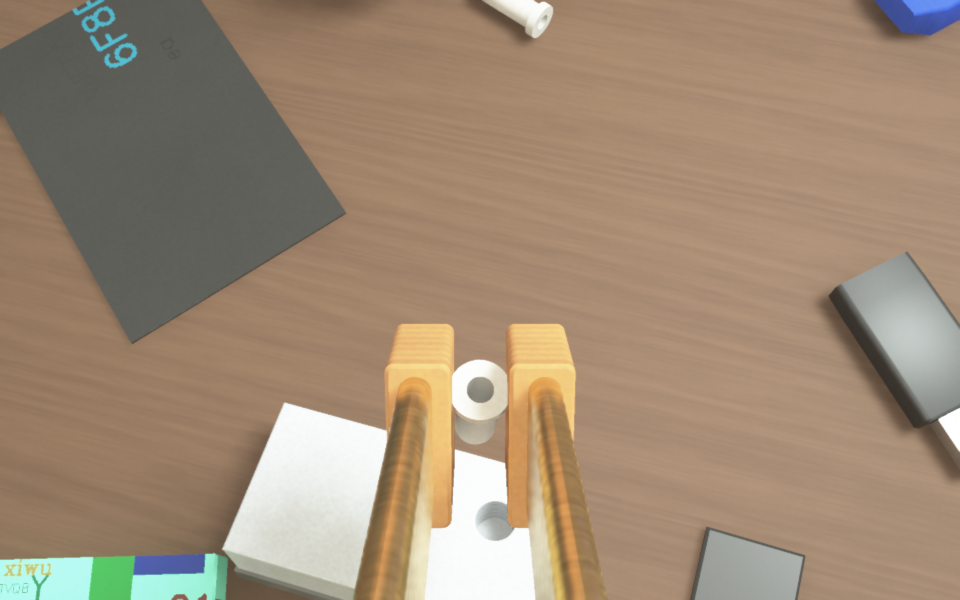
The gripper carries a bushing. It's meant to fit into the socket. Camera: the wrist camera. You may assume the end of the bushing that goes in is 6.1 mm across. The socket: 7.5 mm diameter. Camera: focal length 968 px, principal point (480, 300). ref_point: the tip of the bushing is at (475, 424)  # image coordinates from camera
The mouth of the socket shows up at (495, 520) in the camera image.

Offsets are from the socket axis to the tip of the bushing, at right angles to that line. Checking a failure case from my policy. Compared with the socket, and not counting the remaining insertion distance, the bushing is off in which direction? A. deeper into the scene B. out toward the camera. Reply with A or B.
A

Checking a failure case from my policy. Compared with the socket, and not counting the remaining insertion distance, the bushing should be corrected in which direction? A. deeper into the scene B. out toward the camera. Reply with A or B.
B

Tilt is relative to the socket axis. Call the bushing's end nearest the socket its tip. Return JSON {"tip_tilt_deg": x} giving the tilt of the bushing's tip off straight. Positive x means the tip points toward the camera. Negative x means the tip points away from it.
{"tip_tilt_deg": -7}

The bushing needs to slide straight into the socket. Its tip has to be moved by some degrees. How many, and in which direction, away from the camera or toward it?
7 degrees, toward the camera.

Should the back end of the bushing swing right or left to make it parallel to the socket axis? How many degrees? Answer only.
3° left

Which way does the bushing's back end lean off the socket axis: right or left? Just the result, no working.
Right

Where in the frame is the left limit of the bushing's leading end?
(454, 423)

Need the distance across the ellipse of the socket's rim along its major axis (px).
41

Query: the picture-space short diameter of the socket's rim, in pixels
40

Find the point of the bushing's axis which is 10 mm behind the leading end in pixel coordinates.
(477, 405)

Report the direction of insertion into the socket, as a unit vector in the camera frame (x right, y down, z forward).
[0.00, 0.49, 0.87]

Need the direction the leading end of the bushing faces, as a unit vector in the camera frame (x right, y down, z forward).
[-0.04, 0.38, 0.92]

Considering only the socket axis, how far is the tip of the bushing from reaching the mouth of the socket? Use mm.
38.9 mm

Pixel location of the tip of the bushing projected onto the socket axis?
(498, 442)

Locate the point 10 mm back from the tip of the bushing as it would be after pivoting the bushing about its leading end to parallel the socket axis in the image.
(474, 396)

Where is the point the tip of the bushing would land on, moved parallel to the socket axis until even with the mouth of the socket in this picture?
(476, 505)

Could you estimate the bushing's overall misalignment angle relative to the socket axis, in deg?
8
